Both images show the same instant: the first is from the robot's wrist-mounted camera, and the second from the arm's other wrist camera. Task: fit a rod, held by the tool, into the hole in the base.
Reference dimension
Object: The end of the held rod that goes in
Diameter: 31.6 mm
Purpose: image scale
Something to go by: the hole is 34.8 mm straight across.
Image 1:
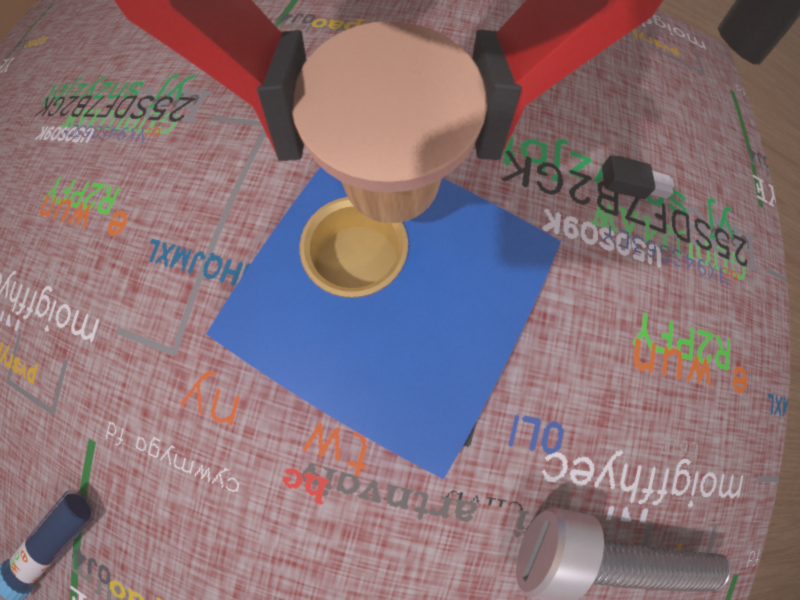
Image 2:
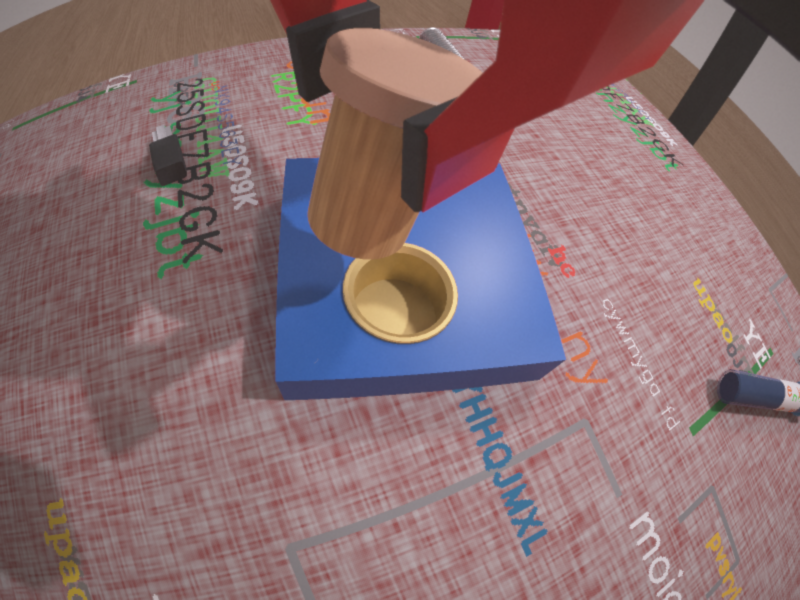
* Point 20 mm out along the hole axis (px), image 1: (348, 220)
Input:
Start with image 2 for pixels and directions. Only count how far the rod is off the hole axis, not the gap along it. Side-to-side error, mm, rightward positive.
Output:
-18.4 mm
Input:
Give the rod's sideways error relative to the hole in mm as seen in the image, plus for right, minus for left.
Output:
-18.4 mm
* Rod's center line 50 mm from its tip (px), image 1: (389, 102)
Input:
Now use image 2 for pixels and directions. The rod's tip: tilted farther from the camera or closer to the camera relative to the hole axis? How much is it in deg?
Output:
Closer, 8 degrees
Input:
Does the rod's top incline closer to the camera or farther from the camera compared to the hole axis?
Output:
Farther
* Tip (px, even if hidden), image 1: (391, 179)
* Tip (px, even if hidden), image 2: (357, 224)
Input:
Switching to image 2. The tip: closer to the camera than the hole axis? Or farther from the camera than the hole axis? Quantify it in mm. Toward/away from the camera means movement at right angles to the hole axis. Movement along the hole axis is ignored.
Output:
Farther, 2.8 mm
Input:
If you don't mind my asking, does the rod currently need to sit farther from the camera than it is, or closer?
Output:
closer
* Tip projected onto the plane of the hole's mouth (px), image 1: (391, 216)
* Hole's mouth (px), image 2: (401, 288)
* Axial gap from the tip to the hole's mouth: 28.0 mm
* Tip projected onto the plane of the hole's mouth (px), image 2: (353, 273)
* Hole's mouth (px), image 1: (353, 243)
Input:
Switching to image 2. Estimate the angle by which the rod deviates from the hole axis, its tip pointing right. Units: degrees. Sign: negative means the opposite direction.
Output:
-9
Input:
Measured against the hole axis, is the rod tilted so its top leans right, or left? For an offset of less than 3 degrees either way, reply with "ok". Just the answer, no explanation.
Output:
Right
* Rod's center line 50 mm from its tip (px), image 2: (409, 79)
